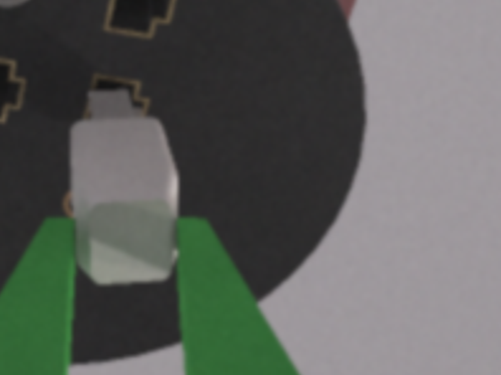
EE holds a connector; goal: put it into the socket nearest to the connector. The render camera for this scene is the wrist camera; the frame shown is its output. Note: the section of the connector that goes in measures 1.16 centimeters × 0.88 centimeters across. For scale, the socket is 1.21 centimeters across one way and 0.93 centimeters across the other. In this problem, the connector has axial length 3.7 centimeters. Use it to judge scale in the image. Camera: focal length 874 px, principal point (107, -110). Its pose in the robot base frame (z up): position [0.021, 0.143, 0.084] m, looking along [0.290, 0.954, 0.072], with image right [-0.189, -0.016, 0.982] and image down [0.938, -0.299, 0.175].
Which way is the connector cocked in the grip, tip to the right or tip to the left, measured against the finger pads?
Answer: left

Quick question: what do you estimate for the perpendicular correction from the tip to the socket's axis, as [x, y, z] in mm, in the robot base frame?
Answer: [-0.7, -0.1, 0.0]

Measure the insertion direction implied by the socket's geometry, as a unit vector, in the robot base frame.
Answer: [-0.12, 0.99, 0.00]

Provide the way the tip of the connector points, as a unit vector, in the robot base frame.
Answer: [0.15, 0.99, -0.03]

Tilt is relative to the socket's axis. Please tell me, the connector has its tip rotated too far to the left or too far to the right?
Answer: Too far to the left.

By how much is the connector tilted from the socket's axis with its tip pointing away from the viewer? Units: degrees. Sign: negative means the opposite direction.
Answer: 15

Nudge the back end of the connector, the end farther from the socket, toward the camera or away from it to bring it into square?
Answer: Away from it

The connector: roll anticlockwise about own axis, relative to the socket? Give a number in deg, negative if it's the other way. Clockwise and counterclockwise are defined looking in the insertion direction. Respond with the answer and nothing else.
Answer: 12
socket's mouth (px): (110, 108)
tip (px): (108, 122)
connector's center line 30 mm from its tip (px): (126, 215)
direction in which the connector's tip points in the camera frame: [-0.08, -0.17, 0.98]
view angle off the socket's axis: 38°
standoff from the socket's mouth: 2.9 mm
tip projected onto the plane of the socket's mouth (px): (109, 111)
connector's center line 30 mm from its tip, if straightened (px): (107, 262)
